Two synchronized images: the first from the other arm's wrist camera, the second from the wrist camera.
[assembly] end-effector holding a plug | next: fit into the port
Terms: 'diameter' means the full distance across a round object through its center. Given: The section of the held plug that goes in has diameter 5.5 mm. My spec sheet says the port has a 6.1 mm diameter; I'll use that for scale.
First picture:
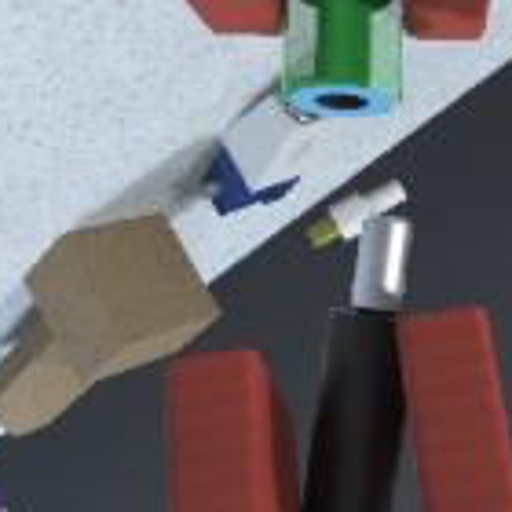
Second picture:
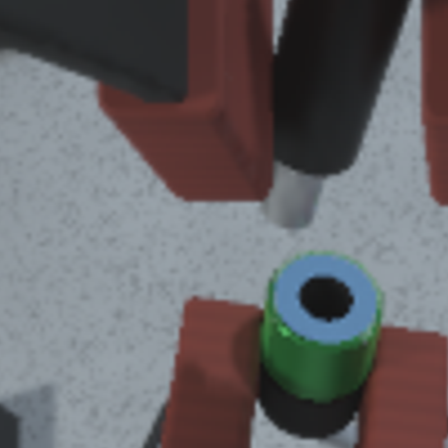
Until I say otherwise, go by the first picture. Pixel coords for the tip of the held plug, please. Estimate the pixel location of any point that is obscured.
(388, 216)

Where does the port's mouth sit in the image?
(341, 101)

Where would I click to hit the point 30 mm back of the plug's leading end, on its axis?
(350, 485)

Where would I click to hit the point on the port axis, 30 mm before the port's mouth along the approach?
(333, 373)

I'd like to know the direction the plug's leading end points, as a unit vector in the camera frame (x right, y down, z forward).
[0.14, -0.99, -0.01]

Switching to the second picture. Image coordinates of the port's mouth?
(326, 298)

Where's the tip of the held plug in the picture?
(285, 215)

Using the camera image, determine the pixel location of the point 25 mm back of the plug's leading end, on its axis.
(343, 22)

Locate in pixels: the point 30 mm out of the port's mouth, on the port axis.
(356, 122)

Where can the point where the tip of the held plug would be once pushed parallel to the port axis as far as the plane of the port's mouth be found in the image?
(278, 282)

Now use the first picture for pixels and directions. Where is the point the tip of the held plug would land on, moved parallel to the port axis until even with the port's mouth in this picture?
(391, 105)

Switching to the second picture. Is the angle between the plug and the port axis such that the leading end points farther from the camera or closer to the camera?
closer

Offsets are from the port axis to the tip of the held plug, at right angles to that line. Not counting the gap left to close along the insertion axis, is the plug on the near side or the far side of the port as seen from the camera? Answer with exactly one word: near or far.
far

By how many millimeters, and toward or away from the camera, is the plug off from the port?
1.0 mm away from the camera.

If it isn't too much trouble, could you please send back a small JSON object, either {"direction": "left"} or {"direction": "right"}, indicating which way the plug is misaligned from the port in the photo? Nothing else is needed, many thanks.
{"direction": "left"}

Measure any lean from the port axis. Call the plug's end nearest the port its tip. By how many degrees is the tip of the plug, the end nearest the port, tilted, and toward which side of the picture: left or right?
7° to the left
